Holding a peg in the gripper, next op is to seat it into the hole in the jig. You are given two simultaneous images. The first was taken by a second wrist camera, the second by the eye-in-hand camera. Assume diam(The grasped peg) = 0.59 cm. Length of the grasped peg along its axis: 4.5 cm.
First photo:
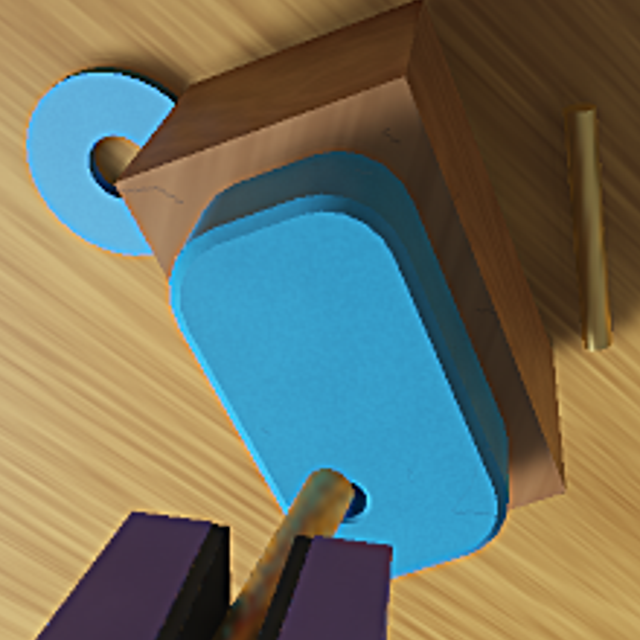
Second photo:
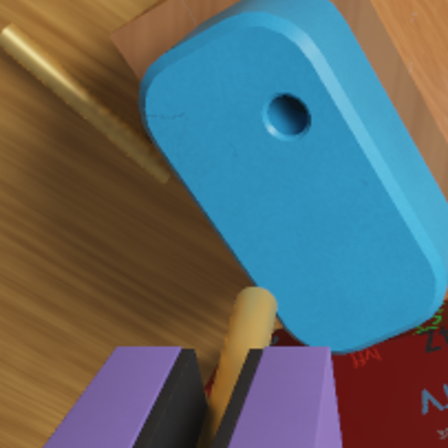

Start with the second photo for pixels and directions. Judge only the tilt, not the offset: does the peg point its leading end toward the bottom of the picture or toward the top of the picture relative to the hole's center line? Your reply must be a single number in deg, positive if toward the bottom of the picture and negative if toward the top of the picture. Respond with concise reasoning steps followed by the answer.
Leading end at (256, 304)
10 mm back along its center line: (247, 343)
If it were straight, that would be at (236, 339)
The difference has a component of 3.7 px toward the bottom of the picture
At about 6.39 px/mm, that's 3.7 / 6.39 = 0.6 mm
Its tail end leans asin(0.6 / 10) = 3° that way, so its leading end points toward the top of the picture
Final answer: -3

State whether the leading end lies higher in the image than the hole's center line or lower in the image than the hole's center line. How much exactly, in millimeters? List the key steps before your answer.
Leading end at (256, 304), hole at (286, 117)
Gap along the axis ≈ 27.3 mm
Pushed straight in, it lands at (300, 225)
Its miss has a component of 109.1 px toward the bottom of the picture
Scale that way ≈ 6.02 px/mm
Offset = 109.1 / 6.02 = 18.1 mm
Final answer: lower, 18.1 mm

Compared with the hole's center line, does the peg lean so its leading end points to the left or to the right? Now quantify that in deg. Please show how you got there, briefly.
Leading end at (256, 304)
10 mm back along its center line: (247, 343)
If it were straight, that would be at (236, 339)
The difference has a component of 9.8 px to the right
At about 7.15 px/mm, that's 9.8 / 7.15 = 1.4 mm
Its tail end leans asin(1.4 / 10) = 8° that way, so its leading end points to the left
Final answer: left, 8°
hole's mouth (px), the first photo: (344, 501)
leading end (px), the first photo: (329, 490)
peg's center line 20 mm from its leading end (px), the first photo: (284, 573)
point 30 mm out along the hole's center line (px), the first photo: (322, 623)
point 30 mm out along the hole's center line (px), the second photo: (230, 193)
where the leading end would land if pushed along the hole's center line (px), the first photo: (349, 390)
